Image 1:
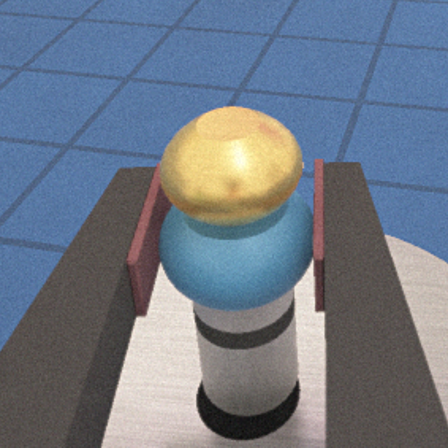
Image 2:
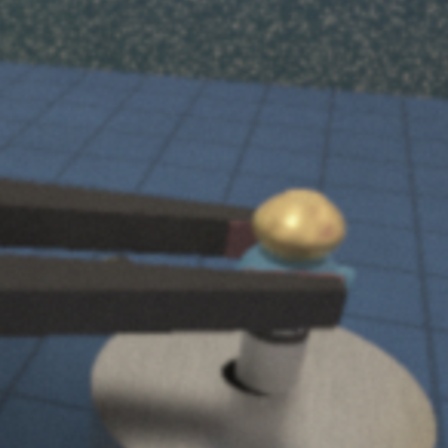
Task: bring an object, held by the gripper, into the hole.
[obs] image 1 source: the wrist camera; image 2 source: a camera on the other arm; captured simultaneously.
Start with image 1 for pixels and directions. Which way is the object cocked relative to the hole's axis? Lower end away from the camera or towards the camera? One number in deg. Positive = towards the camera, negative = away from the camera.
1

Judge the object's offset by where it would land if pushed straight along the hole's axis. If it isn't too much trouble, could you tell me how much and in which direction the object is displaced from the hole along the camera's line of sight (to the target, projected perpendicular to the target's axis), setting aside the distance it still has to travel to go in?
3 mm away from the camera

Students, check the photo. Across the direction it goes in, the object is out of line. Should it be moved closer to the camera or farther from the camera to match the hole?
Closer
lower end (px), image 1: (251, 376)
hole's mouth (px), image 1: (248, 393)
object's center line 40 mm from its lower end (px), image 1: (233, 178)
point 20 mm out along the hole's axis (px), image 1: (239, 301)
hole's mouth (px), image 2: (253, 375)
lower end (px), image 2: (266, 375)
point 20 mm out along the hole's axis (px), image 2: (266, 309)
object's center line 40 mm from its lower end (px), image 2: (296, 235)
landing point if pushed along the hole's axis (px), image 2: (266, 376)
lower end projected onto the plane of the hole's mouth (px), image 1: (251, 377)
